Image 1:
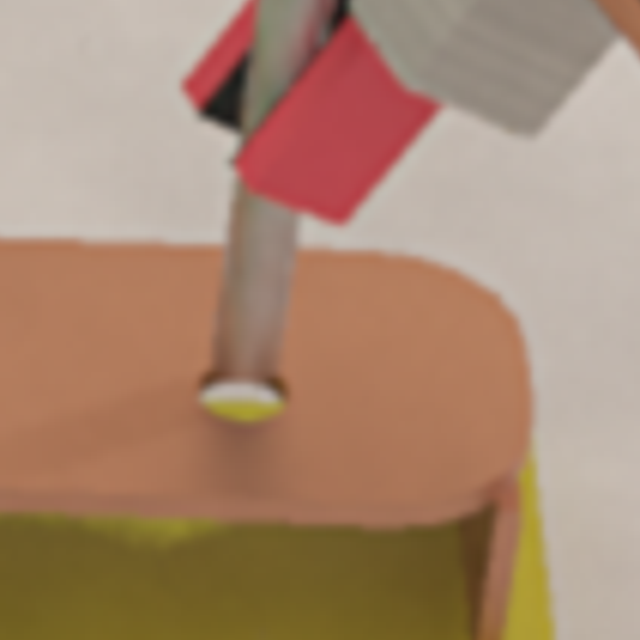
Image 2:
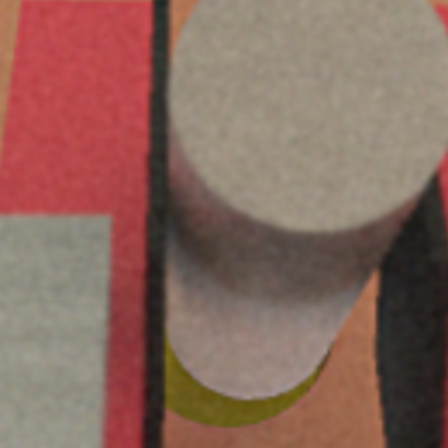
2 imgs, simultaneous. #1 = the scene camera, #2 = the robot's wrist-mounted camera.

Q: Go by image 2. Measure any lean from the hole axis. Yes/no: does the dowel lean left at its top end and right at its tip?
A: yes

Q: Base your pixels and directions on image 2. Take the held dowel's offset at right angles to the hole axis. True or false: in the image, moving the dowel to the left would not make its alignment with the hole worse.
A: True

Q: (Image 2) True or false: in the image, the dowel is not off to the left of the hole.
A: True
